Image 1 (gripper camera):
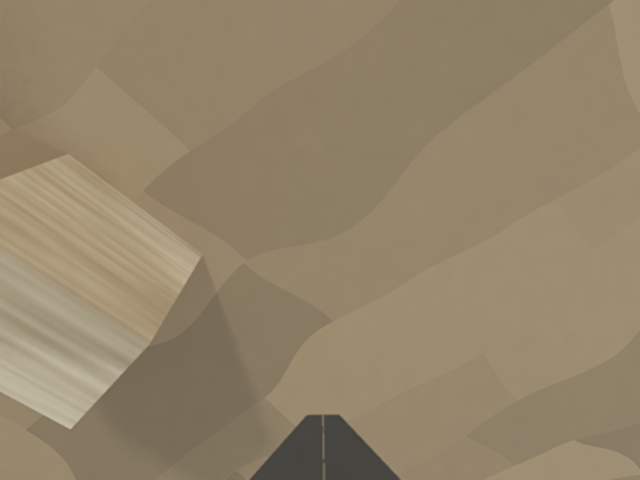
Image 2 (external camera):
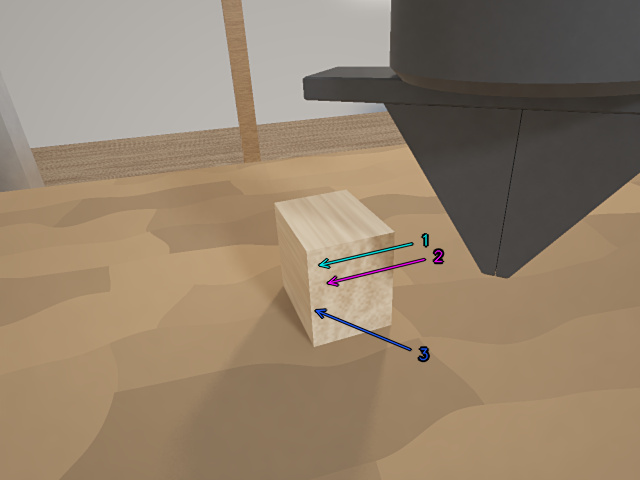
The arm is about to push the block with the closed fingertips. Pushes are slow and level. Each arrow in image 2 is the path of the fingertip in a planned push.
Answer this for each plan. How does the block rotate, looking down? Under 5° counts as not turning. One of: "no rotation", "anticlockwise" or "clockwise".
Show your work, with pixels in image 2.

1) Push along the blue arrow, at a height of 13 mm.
Center of mass: (331, 262)
Path: (410, 349) to (316, 310)
Looking along the push, its line passes 21 mm left of the center of mass.
Pushing on the left turns it clockwise.
Answer: clockwise
